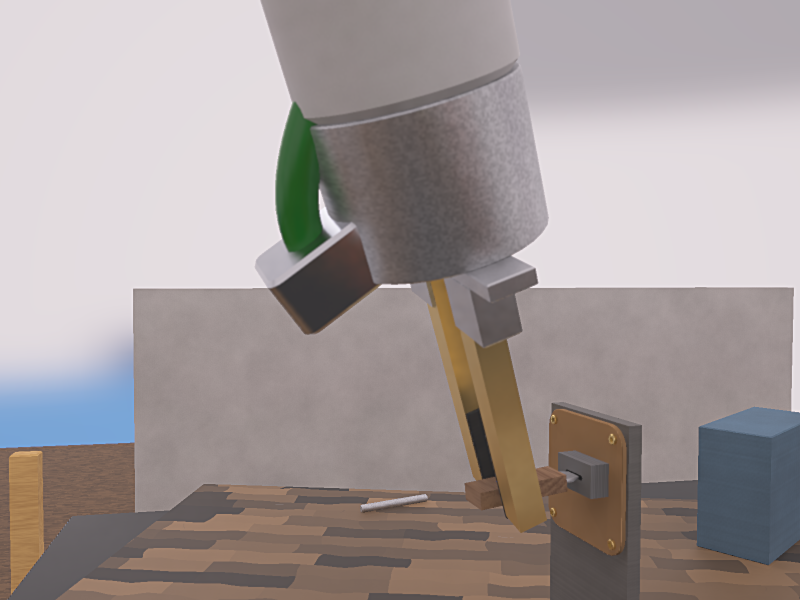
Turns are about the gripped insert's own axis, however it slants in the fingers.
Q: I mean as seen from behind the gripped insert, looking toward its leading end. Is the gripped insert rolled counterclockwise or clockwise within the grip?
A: Counterclockwise
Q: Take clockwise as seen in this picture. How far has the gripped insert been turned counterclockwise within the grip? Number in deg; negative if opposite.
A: +15.2
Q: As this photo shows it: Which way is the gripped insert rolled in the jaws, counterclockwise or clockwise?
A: Counterclockwise
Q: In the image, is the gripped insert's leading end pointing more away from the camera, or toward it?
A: Away
